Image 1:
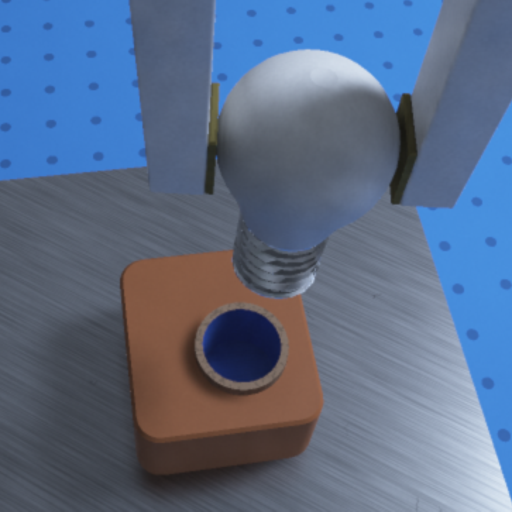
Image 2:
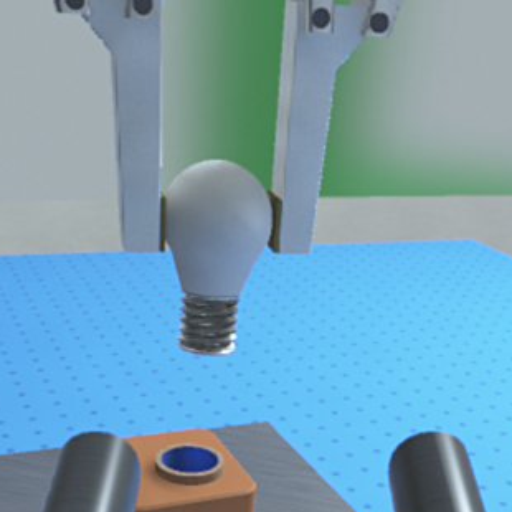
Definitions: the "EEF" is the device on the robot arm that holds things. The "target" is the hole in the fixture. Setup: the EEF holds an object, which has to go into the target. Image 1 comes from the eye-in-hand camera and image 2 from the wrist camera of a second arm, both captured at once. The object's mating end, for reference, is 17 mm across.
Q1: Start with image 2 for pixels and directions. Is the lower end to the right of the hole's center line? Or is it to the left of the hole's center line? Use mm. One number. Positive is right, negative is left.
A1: +3.5
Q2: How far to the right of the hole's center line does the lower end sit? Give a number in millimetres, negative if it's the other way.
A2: +3.5
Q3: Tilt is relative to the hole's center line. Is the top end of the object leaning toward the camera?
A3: No
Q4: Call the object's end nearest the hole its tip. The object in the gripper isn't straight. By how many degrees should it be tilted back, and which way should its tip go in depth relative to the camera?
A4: 5°, tip away from the camera
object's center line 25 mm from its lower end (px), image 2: (213, 260)
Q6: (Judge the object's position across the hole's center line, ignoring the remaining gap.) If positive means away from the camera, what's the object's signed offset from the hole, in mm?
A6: +2.1 mm
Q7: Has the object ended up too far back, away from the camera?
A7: Yes
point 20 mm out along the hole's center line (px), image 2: (191, 399)
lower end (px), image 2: (206, 348)
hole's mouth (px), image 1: (242, 344)
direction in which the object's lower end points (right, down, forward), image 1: [-0.10, 0.64, 0.76]
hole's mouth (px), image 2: (190, 459)
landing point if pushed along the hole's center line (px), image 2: (201, 456)
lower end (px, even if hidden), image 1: (273, 263)
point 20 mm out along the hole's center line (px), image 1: (248, 304)
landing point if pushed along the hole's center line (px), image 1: (259, 340)
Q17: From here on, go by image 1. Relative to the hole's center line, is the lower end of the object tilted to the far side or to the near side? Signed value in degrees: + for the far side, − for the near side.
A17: -5
